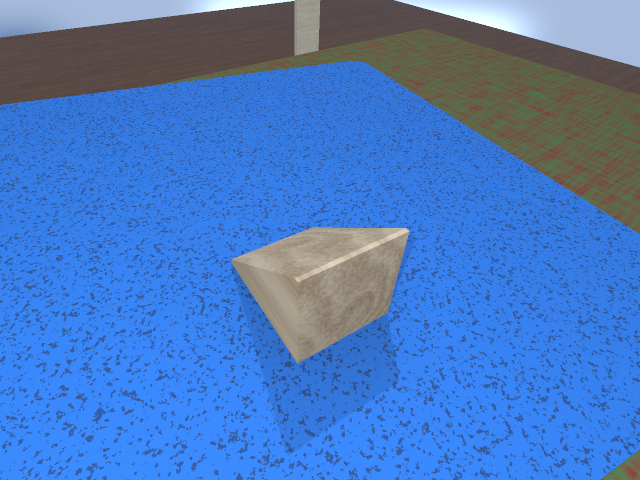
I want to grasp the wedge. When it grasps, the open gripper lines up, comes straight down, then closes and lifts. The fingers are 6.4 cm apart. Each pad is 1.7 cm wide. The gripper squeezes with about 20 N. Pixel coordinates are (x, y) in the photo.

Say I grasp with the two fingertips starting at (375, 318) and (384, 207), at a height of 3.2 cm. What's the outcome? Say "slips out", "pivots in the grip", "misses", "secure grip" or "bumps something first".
slips out
